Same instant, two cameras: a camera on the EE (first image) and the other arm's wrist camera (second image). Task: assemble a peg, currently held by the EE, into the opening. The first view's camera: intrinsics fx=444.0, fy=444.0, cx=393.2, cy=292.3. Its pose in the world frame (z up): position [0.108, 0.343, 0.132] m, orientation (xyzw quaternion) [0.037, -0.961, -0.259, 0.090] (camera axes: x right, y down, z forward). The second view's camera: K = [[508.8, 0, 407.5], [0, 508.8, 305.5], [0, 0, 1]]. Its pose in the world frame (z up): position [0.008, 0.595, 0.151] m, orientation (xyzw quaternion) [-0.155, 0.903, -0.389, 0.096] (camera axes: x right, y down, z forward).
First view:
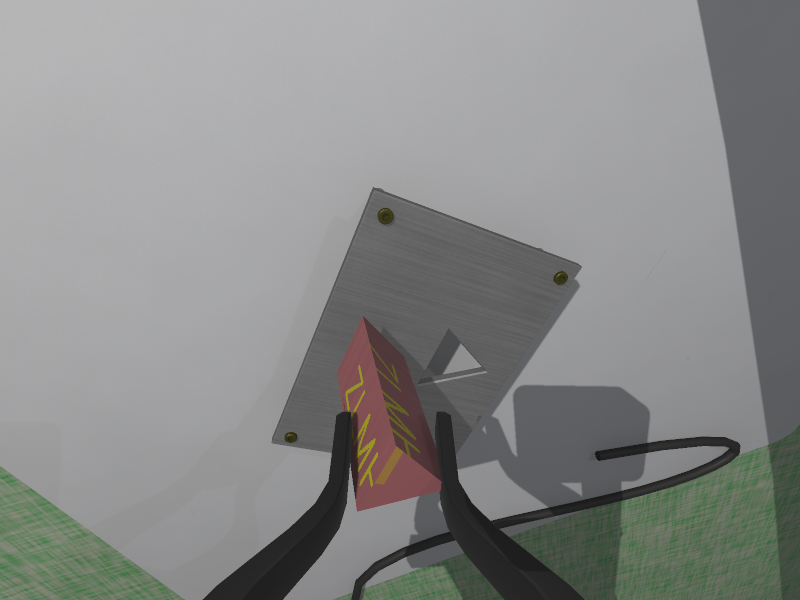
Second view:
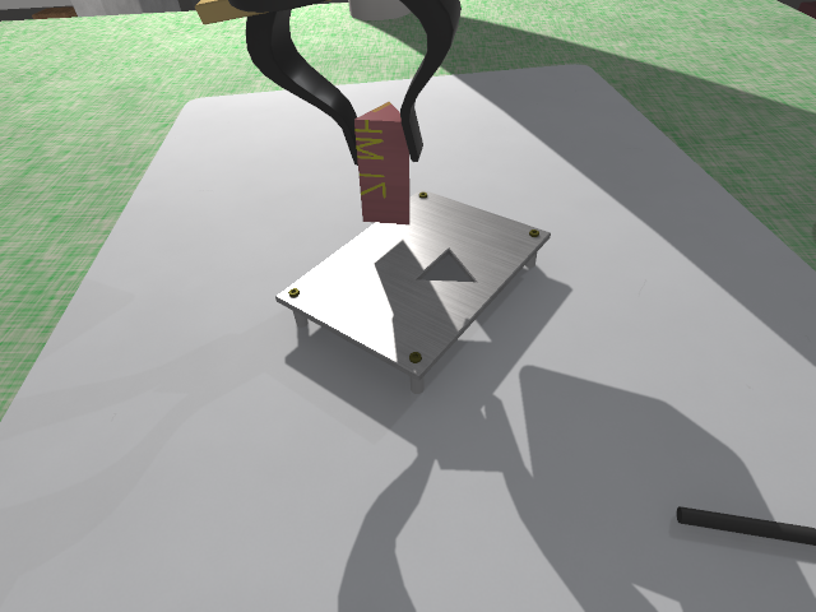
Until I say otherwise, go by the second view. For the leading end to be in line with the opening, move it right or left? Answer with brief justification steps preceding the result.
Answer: Leading end at (388, 215), opening at (446, 269)
Gap along the axis ≈ 11.3 mm
Pushed straight in, it lands at (390, 236)
Its miss has a component of 54.2 px left
Scale that way ≈ 2.3 px/mm
Offset = 54.2 / 2.3 = 23.6 mm
=> Right
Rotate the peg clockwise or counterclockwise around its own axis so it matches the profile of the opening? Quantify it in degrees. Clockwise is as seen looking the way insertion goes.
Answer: Counterclockwise, 1°
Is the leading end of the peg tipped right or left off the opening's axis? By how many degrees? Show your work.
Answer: Leading end at (388, 215)
30 mm back along its center line: (385, 152)
If it were straight, that would be at (382, 151)
The difference has a component of 3.2 px right
At about 2.5 px/mm, that's 3.2 / 2.5 = 1.3 mm
Its tail end leans asin(1.3 / 30) = 2° that way, so its leading end points left
=> Left, 2°
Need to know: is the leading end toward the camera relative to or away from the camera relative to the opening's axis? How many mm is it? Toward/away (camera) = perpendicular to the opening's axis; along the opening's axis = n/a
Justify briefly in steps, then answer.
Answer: The second view: leading end at (388, 215), opening at (446, 269)
The first view: leading end at (368, 348), opening at (451, 363)
Let g be the gap along the axis, d the offset away from the second view's camera, and s the offset to the right in the second view
s ≈ -23.6 mm
In the second view it looks 23.7 mm out along the axis: 0.78 g + 0.63 d + 0.04 s = 23.7
In the first view it looks -12.8 mm out along the axis: 0.68 g - 0.73 d + 0.08 s = -12.8
Solving: g = 11.1 mm, d = 25.3 mm
=> Away, 25.3 mm
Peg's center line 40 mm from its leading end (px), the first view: (396, 461)
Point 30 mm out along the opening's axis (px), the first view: (478, 429)
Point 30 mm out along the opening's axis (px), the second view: (446, 206)
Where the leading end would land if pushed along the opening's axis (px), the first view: (364, 326)
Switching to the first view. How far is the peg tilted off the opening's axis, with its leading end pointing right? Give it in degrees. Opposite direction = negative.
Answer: -2
